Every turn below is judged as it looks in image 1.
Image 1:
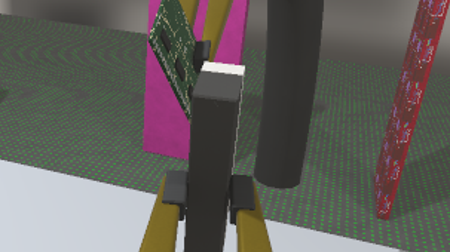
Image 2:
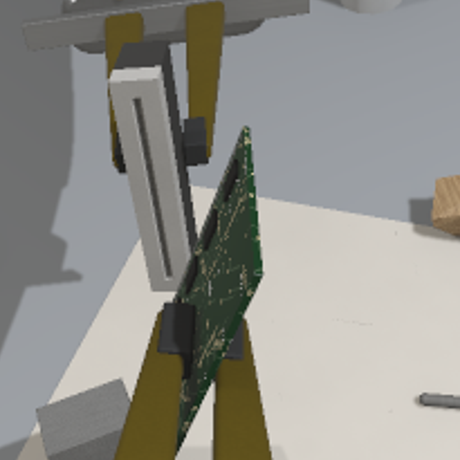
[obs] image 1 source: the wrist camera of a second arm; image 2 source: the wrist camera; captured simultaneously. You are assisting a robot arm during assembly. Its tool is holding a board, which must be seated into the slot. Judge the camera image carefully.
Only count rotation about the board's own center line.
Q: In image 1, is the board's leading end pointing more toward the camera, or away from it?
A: Toward
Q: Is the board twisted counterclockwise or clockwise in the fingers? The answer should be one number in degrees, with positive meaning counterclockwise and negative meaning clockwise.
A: 14
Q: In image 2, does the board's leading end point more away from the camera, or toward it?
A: Away
